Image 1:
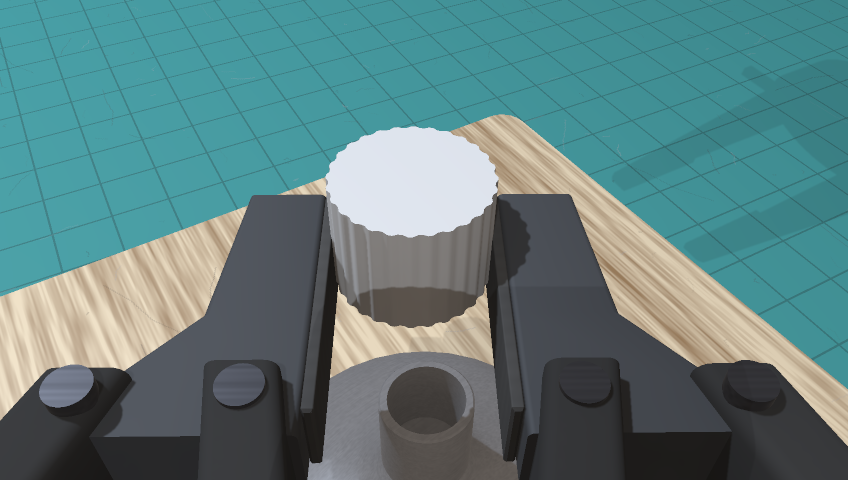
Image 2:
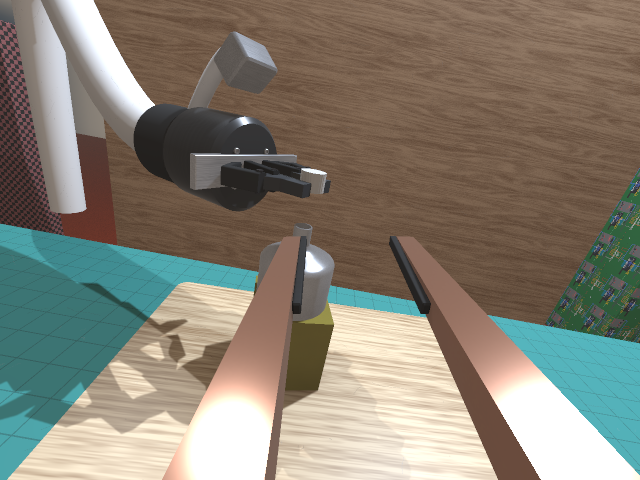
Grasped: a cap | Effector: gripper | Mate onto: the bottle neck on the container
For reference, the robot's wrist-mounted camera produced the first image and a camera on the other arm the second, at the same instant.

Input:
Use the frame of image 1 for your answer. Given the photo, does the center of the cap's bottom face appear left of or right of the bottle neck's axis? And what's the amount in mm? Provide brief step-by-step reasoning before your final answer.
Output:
Bottom at (412, 268), bottle neck at (426, 399)
Gap along the axis ≈ 28.0 mm
Pushed straight on, it lands at (412, 399)
Its miss has a component of 13.7 px left
Scale that way ≈ 6.79 px/mm
Offset = 13.7 / 6.79 = 2.0 mm
Final answer: 2.0 mm left
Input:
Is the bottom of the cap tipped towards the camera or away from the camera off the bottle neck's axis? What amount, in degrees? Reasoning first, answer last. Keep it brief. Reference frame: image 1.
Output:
Bottom at (412, 268)
10 mm back along its center line: (412, 206)
If it were straight, that would be at (412, 206)
The difference has a component of 0.0 px towards the camera
At about 5.95 px/mm, that's 0.0 / 5.95 = 0.0 mm
Its tail end leans asin(0.0 / 10) = 0° that way
Final answer: 0°
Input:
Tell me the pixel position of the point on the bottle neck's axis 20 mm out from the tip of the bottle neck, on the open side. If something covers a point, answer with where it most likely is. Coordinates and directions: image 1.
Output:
(428, 310)
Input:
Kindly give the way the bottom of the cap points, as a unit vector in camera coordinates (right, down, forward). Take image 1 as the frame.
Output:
[-0.01, 0.72, 0.70]
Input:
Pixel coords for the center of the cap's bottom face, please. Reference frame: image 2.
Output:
(310, 190)
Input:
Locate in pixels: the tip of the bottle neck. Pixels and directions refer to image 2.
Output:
(303, 226)
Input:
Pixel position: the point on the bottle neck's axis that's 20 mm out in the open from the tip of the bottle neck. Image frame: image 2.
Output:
(307, 201)
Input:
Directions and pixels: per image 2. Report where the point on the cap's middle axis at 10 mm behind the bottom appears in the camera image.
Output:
(313, 177)
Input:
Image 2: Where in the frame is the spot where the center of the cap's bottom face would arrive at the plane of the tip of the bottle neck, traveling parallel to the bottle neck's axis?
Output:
(305, 225)
